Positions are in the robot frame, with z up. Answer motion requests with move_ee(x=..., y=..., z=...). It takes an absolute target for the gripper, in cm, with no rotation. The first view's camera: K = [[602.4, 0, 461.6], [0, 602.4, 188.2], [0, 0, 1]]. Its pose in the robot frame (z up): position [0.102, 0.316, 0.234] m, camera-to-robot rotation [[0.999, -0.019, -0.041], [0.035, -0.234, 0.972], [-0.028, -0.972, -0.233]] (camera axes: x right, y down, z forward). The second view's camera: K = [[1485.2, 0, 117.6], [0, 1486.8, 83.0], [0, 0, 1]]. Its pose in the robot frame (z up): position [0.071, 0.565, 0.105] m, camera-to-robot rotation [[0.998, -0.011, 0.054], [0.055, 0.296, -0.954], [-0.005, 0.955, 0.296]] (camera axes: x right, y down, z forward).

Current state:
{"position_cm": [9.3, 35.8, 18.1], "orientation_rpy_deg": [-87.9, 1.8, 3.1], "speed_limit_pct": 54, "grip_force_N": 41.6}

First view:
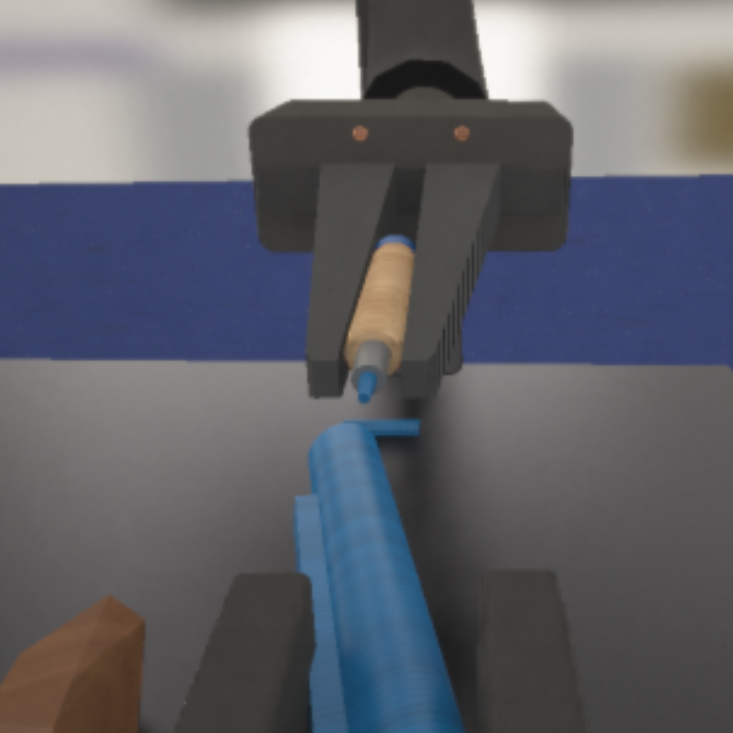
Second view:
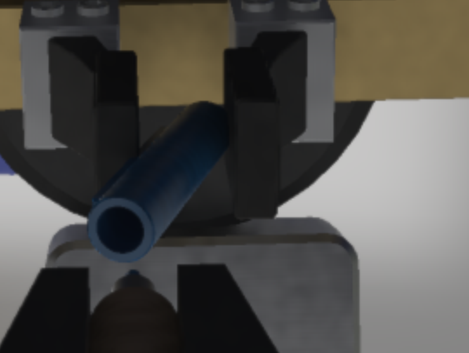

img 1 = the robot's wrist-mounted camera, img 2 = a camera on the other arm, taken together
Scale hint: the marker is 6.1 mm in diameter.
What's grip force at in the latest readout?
41.6 N
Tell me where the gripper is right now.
[9.3, 35.8, 18.1]
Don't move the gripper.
move_ee(x=9.3, y=35.8, z=18.1)
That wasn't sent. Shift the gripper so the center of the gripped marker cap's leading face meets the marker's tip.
move_ee(x=9.4, y=36.8, z=18.3)
